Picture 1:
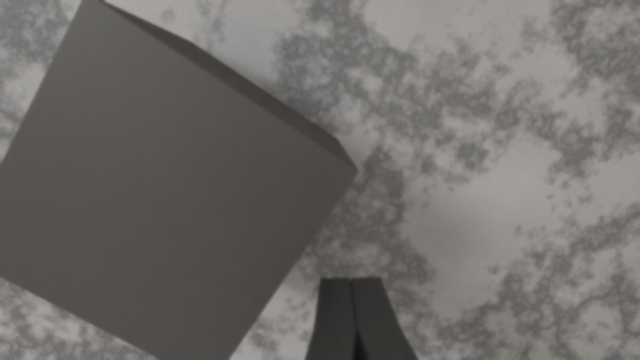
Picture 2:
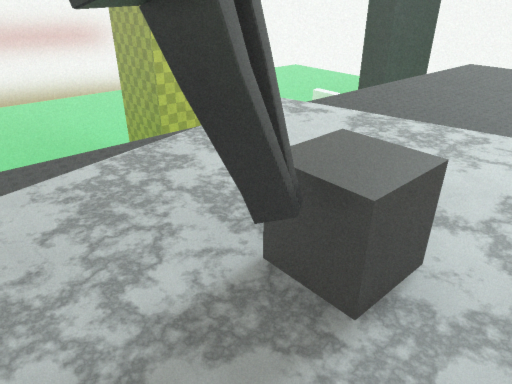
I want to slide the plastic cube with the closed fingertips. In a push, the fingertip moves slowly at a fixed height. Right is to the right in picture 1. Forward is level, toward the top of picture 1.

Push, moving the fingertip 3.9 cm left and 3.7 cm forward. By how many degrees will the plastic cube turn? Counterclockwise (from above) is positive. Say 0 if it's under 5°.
23

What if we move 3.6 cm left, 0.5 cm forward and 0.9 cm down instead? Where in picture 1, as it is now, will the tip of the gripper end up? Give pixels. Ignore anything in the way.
(220, 271)

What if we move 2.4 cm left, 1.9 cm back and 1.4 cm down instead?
(267, 334)
